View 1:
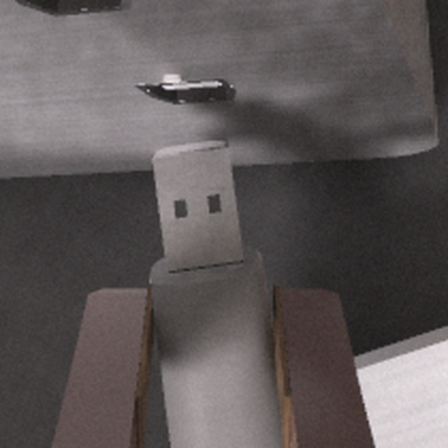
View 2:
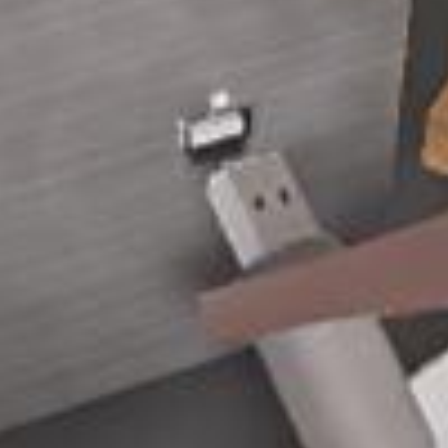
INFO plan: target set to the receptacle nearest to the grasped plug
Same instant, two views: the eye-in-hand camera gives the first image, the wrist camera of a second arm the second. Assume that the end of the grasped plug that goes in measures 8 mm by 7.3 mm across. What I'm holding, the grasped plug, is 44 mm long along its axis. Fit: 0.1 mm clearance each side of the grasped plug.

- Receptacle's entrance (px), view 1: (191, 92)
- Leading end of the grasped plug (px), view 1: (190, 147)
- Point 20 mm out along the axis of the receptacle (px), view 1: (189, 284)
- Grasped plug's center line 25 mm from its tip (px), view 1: (222, 387)
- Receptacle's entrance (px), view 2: (219, 137)
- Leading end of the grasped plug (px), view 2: (238, 172)
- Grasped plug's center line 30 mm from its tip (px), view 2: (349, 400)
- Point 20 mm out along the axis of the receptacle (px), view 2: (288, 258)
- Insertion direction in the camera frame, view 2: [-0.40, -0.69, 0.60]
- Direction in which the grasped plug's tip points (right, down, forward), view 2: [-0.42, -0.85, 0.31]
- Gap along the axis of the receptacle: 6 mm
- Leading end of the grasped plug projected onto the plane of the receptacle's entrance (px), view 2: (218, 137)
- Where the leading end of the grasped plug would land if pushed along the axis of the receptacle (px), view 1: (190, 92)

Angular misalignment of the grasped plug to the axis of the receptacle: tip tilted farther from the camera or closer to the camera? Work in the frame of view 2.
Closer

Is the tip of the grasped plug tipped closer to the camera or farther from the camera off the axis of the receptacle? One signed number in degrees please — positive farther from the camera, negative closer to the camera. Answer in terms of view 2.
-19

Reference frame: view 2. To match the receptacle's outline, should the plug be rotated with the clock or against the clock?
against

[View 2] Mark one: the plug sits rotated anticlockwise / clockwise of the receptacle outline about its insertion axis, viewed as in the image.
clockwise
